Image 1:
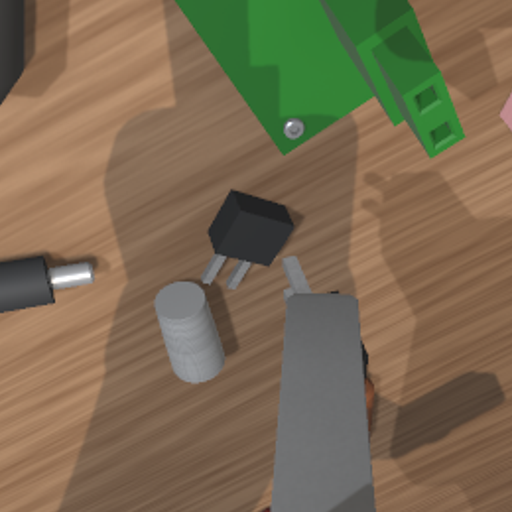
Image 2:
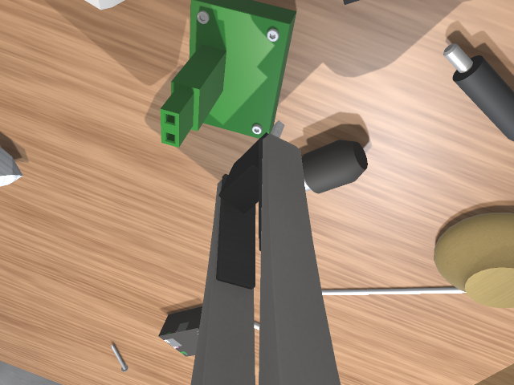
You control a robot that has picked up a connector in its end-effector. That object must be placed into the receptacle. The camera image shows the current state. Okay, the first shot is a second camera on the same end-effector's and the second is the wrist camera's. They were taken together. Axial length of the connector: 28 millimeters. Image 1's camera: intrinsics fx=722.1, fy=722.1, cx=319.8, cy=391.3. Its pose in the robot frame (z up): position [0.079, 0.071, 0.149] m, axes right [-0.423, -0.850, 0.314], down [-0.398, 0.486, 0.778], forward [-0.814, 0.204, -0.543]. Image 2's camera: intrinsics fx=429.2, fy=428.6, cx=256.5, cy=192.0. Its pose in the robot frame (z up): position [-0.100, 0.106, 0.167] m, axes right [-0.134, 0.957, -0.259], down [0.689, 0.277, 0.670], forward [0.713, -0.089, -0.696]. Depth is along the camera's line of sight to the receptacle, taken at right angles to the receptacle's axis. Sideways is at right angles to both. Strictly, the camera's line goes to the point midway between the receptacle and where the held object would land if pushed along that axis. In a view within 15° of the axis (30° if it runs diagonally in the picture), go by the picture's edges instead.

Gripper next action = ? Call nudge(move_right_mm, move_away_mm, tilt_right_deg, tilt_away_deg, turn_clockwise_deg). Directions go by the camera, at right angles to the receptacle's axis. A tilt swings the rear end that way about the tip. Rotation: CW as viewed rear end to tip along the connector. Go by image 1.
nudge(34.5, -13.4, 0, 0, -28)
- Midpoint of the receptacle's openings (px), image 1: (435, 117)
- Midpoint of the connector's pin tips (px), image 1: (289, 277)
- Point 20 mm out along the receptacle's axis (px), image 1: (490, 195)
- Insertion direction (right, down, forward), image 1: [-0.31, -0.78, 0.54]
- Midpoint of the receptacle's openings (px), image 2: (169, 128)
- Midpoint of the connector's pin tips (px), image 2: (271, 132)
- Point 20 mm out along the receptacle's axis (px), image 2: (144, 165)
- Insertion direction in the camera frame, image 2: [0.26, -0.67, 0.70]
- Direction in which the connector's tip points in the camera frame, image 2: [0.26, -0.67, 0.70]
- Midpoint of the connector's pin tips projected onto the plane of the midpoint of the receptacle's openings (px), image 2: (273, 128)
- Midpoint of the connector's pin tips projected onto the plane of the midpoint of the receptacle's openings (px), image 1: (286, 269)
